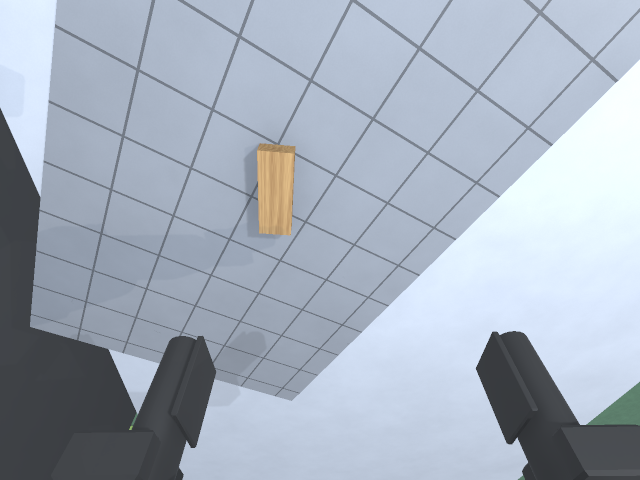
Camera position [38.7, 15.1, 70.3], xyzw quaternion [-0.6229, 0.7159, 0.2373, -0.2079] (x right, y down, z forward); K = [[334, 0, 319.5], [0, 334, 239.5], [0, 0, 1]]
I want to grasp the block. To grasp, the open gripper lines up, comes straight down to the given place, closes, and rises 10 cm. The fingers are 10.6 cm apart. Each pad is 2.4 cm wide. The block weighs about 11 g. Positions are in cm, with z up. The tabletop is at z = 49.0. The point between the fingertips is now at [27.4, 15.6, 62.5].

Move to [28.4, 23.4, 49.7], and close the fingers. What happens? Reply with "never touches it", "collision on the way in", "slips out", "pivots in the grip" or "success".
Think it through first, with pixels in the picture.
Open fingertips: [146, 195] and [297, 192]
Their height above the table: 0.7 cm
Way in: clear.
The fingers overlap it by 0.6 cm from their tips.
Width at the pads: 2.2 cm
Once gripped, the pads press on it head-on.
Weight: about 11 g
Center of mass: [276, 192], 0.0 cm horizontally from the middle of where it's gripped
The pads can hold that.
Answer: success

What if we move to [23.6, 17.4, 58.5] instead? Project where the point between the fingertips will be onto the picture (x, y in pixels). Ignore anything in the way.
[315, 334]

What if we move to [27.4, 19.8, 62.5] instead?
[240, 361]

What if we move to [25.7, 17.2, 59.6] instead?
[313, 324]

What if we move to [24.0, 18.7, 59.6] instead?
[290, 348]

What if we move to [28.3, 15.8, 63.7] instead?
[341, 367]

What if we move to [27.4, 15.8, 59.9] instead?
[337, 302]

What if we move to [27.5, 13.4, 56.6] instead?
[381, 249]

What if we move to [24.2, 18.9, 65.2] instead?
[275, 468]
